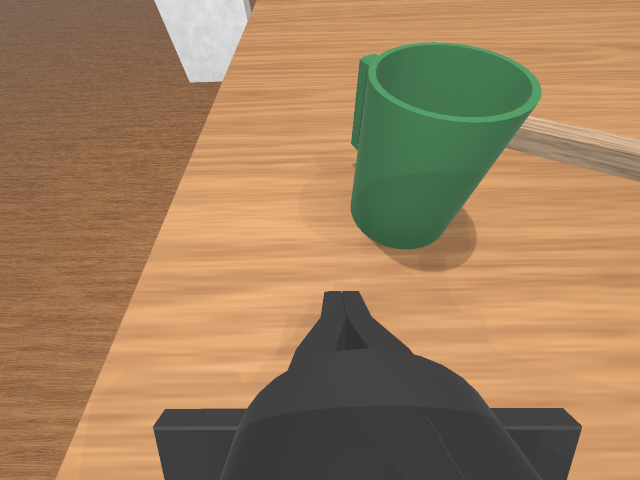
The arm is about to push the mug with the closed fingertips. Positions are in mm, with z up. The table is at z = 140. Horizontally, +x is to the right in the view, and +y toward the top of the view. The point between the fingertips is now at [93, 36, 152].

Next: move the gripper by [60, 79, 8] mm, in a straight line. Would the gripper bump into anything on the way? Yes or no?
Yes

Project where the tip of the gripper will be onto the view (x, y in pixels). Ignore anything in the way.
[421, 195]

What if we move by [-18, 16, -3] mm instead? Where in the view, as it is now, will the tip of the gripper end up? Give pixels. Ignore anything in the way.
[310, 283]

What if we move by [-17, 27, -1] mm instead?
[312, 266]

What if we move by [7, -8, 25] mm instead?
[359, 309]
